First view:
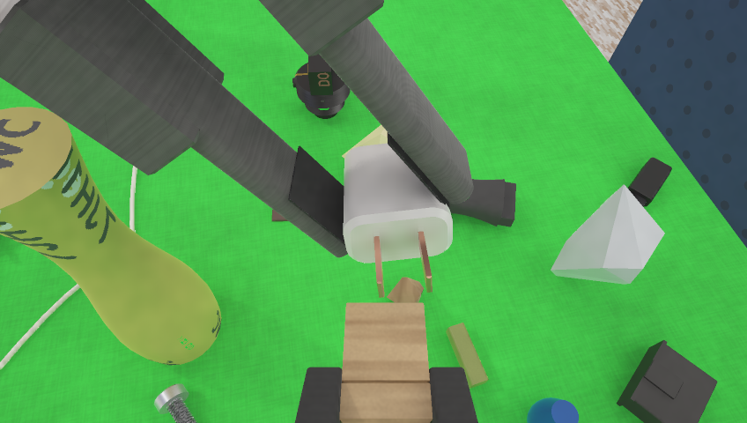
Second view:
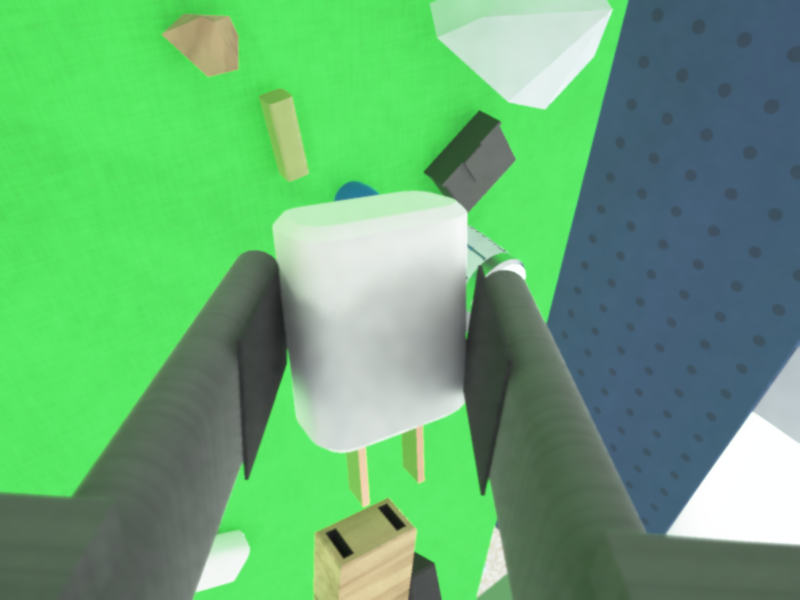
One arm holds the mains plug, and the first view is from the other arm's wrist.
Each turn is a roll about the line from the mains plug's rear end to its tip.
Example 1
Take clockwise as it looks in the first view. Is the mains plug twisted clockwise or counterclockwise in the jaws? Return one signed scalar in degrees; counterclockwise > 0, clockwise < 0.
-30
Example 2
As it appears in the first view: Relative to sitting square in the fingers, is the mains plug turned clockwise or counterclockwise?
Clockwise
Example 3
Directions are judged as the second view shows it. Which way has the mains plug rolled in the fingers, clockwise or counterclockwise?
Counterclockwise
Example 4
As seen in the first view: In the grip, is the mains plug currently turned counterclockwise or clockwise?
Clockwise
